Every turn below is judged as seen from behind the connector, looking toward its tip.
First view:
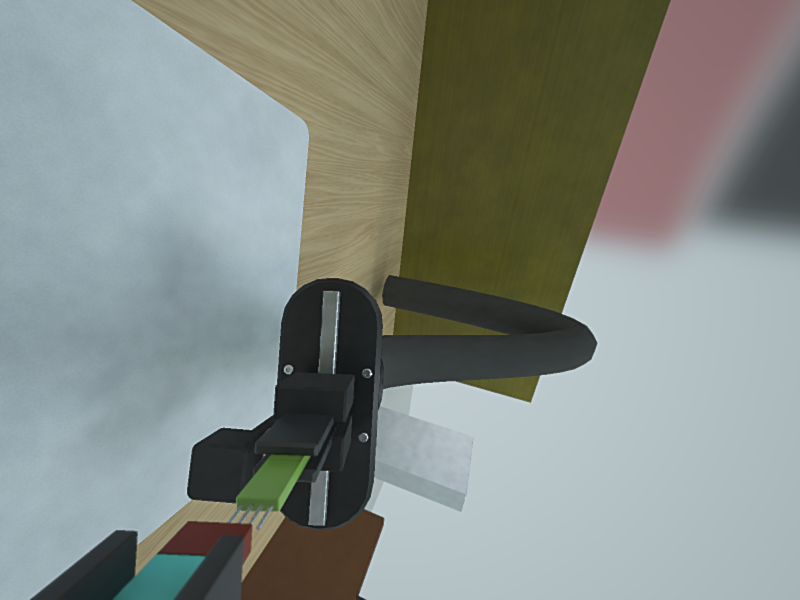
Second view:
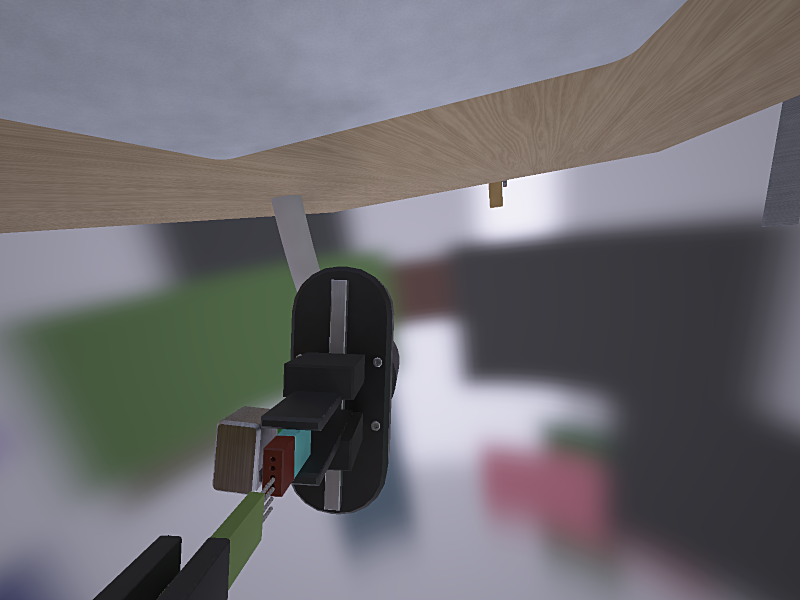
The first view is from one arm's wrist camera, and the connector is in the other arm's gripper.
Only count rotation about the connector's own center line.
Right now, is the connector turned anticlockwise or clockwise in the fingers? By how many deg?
3° clockwise
